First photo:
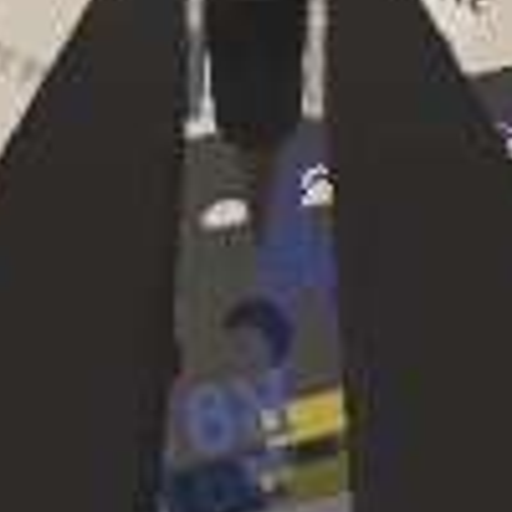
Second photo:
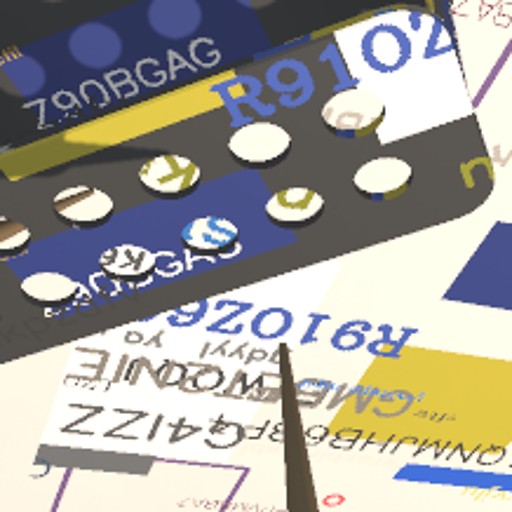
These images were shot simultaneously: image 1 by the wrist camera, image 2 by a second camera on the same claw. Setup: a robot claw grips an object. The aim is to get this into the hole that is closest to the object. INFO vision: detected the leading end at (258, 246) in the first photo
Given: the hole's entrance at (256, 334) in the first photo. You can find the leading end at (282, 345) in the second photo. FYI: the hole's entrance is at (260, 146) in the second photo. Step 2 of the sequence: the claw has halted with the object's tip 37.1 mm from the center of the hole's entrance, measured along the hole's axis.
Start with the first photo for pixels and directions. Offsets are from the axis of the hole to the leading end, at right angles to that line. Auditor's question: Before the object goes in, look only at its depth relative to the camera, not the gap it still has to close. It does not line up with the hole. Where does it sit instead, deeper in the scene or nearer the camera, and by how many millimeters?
Deeper in the scene, 1.1 mm
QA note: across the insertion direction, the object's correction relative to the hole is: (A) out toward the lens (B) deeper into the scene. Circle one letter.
A
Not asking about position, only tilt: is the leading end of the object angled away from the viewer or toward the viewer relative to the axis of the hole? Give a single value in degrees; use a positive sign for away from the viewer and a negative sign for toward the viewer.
0
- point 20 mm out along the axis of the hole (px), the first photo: (256, 293)
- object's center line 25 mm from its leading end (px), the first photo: (257, 178)
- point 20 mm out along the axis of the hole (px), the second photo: (271, 248)
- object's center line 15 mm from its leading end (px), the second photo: (293, 431)
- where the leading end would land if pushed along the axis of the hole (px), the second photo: (260, 151)
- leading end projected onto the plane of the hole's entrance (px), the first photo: (257, 326)
